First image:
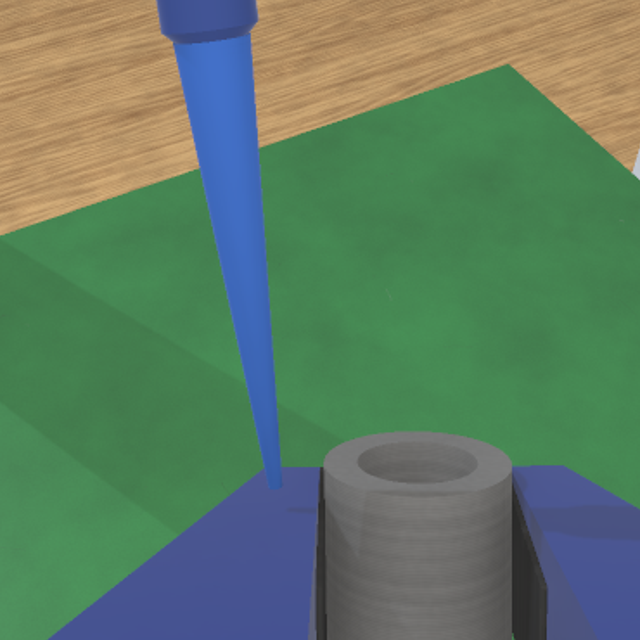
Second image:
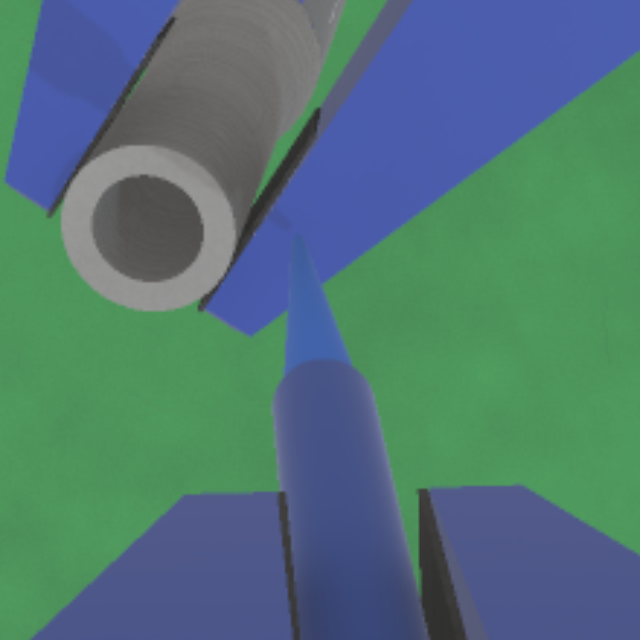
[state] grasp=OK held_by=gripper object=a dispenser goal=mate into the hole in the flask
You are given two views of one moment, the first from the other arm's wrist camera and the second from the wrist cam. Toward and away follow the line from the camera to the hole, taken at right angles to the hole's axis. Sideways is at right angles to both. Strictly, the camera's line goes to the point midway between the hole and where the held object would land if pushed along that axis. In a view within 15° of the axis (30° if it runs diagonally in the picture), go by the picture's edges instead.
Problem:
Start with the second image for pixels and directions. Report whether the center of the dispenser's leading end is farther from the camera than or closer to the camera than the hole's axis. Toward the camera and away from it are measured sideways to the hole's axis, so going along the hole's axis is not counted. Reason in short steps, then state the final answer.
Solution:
The second image: tip at [297, 240], hole at [147, 229]
The first image: tip at [275, 486], hole at [417, 461]
Let g be the gap along the axis, d the offset away from the second image's camera, and s the offset to the right in the second image
s ≈ 15.4 mm
In the second image it looks -6.4 mm out along the axis: 0.41 g + 0.91 d - 0.08 s = -6.4
In the first image it looks -2.5 mm out along the axis: 0.94 g + 0.33 d - 0.08 s = -2.5
Solving: g = 0.8 mm, d = -6.0 mm
Answer: closer
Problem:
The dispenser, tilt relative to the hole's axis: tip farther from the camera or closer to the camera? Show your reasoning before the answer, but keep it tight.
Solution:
Tip at [297, 240]
50 mm back along its center line: [328, 436]
If it were straight, that would be at [228, 470]
The difference has a component of 66.3 px closer to the camera
At about 11.1 px/mm, that's 66.3 / 11.1 = 6.0 mm
Its back end leans asin(6.0 / 50) = 7° that way, so its tip points farther from the camera
Answer: farther
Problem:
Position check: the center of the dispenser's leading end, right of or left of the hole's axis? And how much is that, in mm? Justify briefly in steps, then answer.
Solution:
Tip at [297, 240], hole at [147, 229]
Gap along the axis ≈ 0.7 mm
Pushed straight in, it lands at [298, 238]
Its miss has a component of 143.3 px right
Scale that way ≈ 9.31 px/mm
Offset = 143.3 / 9.31 = 15.4 mm
Answer: right, 15.4 mm
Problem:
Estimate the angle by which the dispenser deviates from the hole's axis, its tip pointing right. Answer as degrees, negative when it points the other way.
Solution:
-7
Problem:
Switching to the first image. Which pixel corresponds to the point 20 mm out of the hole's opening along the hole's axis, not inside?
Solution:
[415, 270]
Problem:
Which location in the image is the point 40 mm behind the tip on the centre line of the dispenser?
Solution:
[216, 74]
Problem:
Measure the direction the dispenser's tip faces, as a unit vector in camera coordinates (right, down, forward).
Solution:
[0.12, 0.97, 0.22]
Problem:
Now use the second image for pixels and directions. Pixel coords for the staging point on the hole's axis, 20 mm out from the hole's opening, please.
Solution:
[108, 303]
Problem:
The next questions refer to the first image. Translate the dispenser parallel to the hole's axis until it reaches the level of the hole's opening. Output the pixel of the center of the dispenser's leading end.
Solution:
[275, 493]
